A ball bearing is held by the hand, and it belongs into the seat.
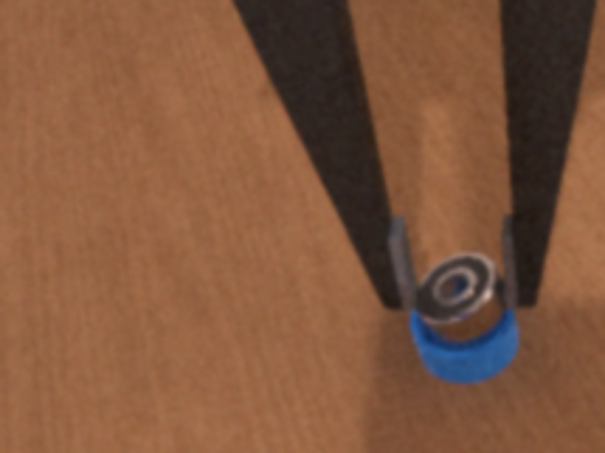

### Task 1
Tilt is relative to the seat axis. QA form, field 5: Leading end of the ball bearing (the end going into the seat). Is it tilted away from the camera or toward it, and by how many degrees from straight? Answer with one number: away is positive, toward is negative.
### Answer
-5°

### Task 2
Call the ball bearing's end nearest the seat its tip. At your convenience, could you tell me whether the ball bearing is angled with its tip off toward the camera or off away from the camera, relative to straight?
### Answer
Toward

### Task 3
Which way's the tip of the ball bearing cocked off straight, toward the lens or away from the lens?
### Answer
Toward

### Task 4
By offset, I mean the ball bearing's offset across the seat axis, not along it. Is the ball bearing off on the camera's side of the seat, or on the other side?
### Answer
the camera's side

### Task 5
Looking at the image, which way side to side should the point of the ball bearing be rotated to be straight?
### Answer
Left

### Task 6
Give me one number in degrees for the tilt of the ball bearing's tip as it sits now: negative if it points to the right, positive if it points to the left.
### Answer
-15°

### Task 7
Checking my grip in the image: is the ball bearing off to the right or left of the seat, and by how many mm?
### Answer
Right, 1.7 mm
